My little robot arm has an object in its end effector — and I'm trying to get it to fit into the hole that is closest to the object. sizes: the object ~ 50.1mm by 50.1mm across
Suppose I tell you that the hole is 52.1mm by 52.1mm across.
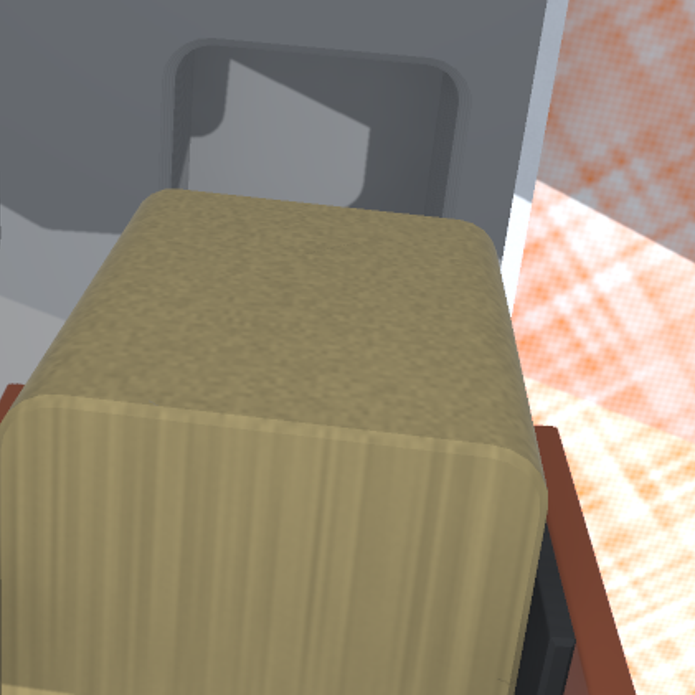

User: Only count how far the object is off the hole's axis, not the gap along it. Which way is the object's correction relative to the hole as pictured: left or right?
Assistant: Left
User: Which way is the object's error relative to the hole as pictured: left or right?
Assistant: Right
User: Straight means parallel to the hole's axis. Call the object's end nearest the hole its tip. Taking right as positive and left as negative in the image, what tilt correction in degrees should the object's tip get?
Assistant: -3°
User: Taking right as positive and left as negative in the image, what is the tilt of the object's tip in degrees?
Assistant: 3°
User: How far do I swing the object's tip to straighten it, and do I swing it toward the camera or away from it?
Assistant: 4°, toward the camera
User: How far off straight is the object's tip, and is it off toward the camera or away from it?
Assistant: 4°, away from the camera
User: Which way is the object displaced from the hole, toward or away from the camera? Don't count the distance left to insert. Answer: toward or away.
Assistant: away
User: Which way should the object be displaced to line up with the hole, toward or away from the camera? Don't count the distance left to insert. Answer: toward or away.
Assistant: toward
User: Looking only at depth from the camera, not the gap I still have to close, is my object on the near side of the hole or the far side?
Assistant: It's on the far side.
